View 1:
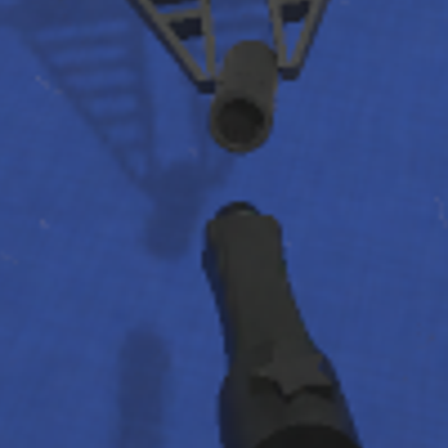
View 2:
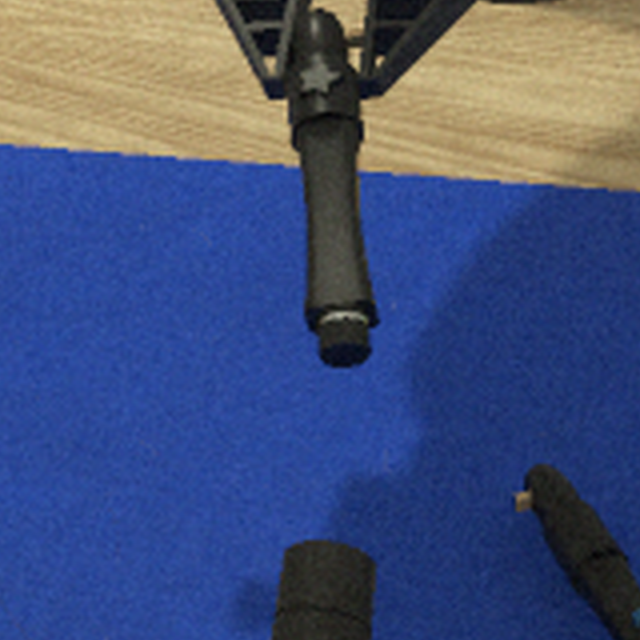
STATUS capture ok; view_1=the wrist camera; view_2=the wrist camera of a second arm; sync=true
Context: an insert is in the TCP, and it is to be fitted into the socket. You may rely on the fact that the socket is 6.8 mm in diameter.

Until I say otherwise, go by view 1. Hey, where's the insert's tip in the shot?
[237, 226]
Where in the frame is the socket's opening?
[239, 122]
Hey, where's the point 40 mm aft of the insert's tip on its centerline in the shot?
[286, 432]
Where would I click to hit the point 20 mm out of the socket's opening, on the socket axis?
[227, 183]
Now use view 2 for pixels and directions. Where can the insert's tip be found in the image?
[345, 355]
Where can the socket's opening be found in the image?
[330, 557]
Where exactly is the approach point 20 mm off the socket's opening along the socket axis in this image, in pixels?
[351, 378]
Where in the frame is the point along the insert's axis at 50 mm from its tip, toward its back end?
[321, 70]
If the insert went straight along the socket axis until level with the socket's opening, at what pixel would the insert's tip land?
[318, 568]
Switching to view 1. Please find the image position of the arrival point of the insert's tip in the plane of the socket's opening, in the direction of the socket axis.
[250, 144]
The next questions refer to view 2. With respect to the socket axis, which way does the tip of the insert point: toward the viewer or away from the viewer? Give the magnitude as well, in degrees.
Away, 1 deg
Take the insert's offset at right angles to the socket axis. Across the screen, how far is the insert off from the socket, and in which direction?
1 mm to the left
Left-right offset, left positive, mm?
1 mm
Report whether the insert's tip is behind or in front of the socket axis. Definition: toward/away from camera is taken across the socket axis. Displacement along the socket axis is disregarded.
Behind
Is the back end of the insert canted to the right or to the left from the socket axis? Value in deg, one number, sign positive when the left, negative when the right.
11
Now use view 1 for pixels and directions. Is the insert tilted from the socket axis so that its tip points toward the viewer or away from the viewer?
Away
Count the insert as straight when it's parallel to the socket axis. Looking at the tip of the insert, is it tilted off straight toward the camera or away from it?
Away
